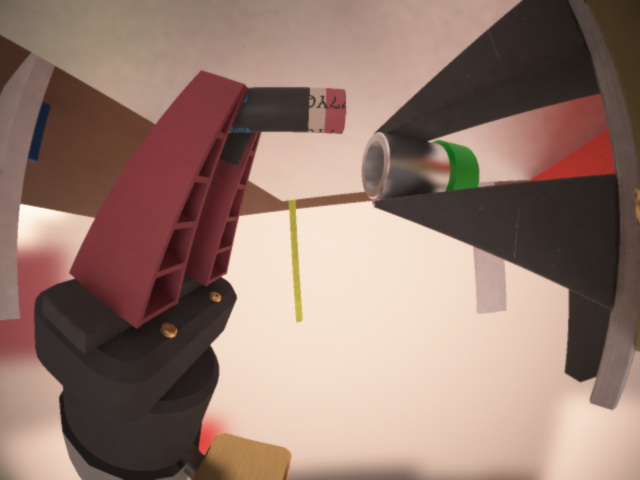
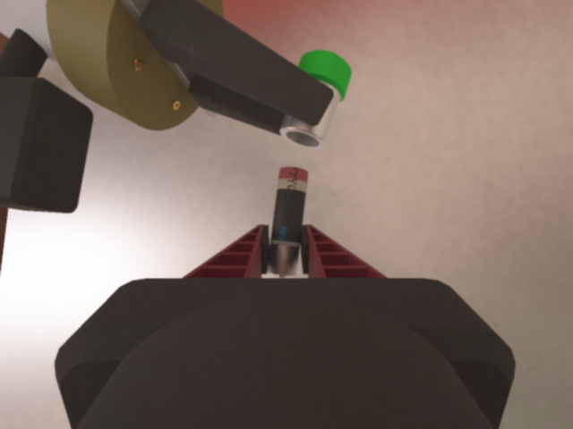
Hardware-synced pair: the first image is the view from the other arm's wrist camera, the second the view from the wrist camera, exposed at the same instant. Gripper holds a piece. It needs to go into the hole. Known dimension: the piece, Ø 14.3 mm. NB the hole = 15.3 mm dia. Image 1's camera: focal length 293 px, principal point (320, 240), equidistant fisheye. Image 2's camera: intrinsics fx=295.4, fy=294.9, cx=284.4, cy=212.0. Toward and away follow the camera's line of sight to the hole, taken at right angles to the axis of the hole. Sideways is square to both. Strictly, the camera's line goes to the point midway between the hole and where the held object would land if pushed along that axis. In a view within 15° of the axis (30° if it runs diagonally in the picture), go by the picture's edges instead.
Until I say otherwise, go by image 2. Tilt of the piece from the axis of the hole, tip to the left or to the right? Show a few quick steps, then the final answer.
Tip at (294, 170)
50 mm back along its center line: (281, 274)
If it were straight, that would be at (262, 269)
The difference has a component of 19.6 px to the right
At about 2.13 px/mm, that's 19.6 / 2.13 = 9.2 mm
Its tail end leans asin(9.2 / 50) = 11° that way, so its tip points to the left
Answer: left

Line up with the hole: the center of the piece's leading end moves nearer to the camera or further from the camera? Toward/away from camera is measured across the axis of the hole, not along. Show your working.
Image 2: tip at (294, 170), hole at (302, 139)
Image 1: tip at (343, 111), hole at (373, 165)
Let g be the gap along the axis, d the offset away from image 2's camera, and s the offset to the right in image 2
s ≈ 0.7 mm
In image 2 it looks 15.2 mm out along the axis: 0.95 g + 0.33 d = 15.2
In image 1 it looks -15.7 mm across the axis (down is positive): -0.99 d + 0.12 s = -15.7
Solving: g = 10.5 mm, d = 15.9 mm
Answer: nearer

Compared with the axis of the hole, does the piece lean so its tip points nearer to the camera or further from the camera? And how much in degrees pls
further, 2°
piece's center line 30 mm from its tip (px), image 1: (246, 109)
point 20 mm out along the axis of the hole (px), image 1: (310, 158)
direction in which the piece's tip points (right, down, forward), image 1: [1.00, 0.02, 0.05]
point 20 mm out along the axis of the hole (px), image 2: (288, 182)
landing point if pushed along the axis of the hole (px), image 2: (300, 150)
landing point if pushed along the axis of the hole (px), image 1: (375, 116)

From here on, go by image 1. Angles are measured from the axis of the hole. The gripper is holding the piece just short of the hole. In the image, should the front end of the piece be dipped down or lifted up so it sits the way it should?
down

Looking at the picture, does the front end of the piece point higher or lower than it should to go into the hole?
higher
